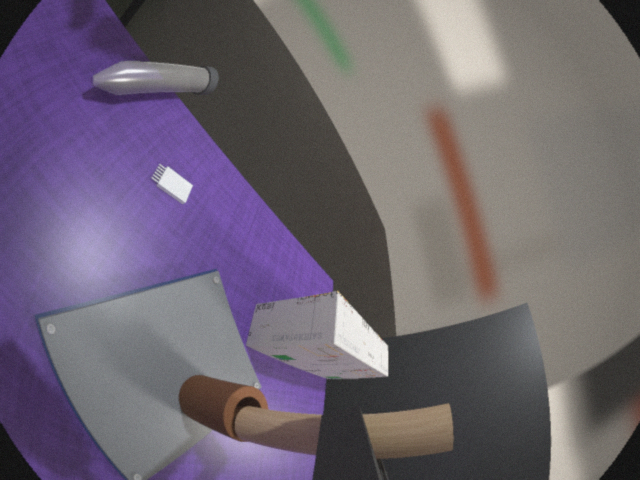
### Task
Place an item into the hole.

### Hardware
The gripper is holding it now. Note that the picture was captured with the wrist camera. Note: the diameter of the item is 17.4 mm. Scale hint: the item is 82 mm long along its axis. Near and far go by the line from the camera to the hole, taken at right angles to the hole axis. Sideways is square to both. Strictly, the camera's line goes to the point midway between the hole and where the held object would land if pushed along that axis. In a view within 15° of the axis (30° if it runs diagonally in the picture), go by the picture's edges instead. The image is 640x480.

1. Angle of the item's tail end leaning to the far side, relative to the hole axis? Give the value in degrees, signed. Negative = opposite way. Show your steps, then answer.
If it were straight, the item would be seen about 46° from end-on
It's seen about 50° from end-on
Its tail end leans 50 - 46 = 4° to the far side, so its tip points to the near side
=> +4
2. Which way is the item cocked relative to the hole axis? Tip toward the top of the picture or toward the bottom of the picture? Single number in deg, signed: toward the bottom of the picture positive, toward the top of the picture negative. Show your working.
Tip at [248, 423]
50 mm back along its center line: [359, 436]
If it were straight, that would be at [355, 443]
The difference has a component of 7.5 px toward the top of the picture
At about 2.58 px/mm, that's 7.5 / 2.58 = 2.9 mm
Its tail end leans asin(2.9 / 50) = 3° that way, so its tip points toward the bottom of the picture
=> +3
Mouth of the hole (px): [248, 414]
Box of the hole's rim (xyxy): [233, 396, 262, 432]
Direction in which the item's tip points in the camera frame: [-0.91, 0.25, 0.33]
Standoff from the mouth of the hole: 2.0 mm
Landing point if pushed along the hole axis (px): [245, 422]
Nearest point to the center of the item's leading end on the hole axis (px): [251, 415]
